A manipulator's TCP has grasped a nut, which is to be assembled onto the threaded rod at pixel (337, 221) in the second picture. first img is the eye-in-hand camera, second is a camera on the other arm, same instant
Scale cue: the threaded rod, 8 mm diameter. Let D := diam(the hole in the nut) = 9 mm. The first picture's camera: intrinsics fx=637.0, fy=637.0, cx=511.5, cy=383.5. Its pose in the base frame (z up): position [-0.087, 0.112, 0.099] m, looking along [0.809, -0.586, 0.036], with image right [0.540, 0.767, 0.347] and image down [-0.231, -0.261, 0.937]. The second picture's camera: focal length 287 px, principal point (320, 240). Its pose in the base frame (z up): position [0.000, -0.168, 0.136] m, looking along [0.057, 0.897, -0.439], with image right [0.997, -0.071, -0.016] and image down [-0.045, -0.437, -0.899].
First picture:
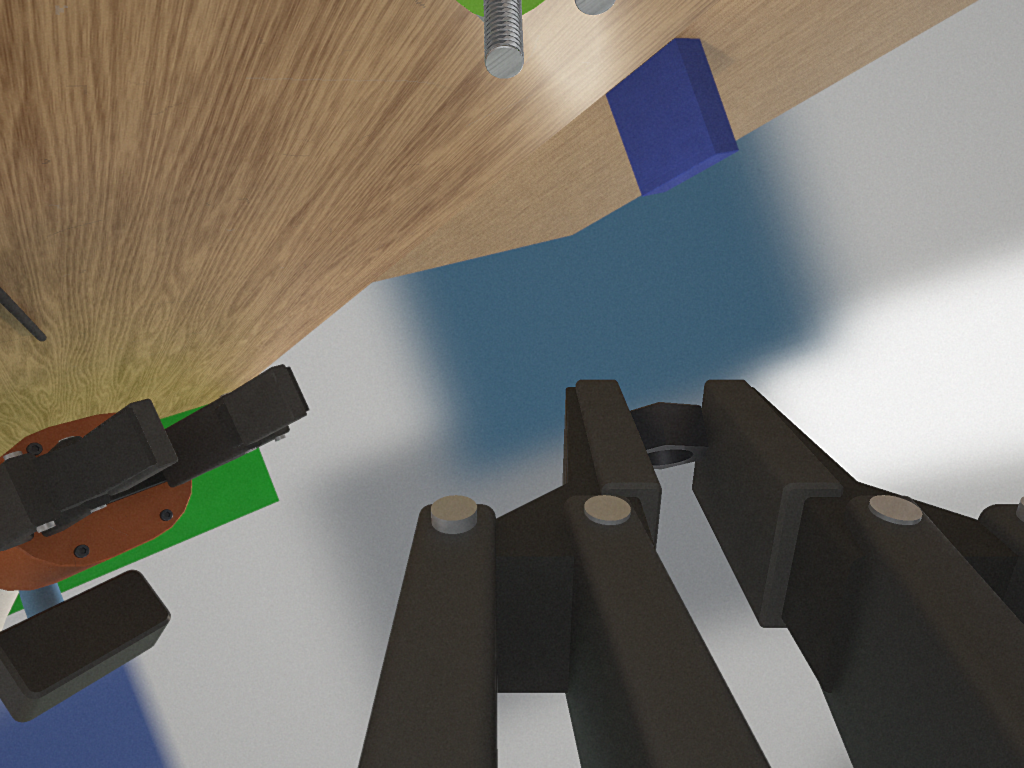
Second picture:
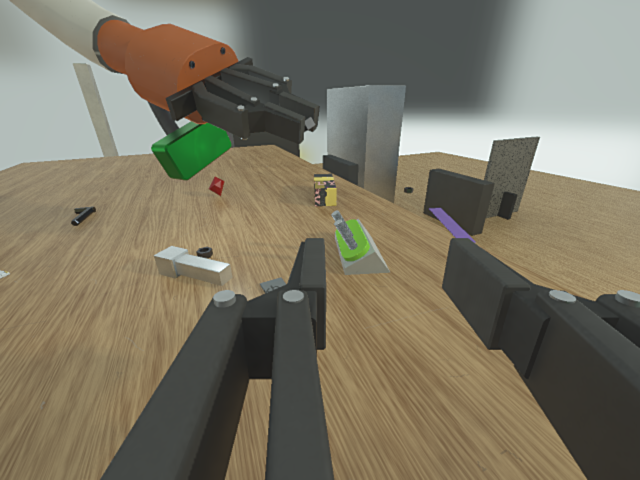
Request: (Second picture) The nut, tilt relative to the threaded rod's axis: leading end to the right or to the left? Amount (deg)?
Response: Left, 1°
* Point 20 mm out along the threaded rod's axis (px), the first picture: (506, 142)
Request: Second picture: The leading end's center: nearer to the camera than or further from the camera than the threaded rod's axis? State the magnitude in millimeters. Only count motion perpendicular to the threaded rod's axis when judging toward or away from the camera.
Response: Further, 14.2 mm
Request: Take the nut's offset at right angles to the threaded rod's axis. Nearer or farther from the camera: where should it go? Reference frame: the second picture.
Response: nearer
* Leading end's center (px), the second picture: (308, 129)
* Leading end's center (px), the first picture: (657, 416)
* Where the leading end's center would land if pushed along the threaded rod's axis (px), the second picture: (352, 205)
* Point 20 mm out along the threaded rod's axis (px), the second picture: (325, 202)
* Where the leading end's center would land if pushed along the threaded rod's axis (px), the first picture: (616, 76)
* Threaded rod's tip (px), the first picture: (504, 63)
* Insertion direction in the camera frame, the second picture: [0.52, 0.75, 0.41]
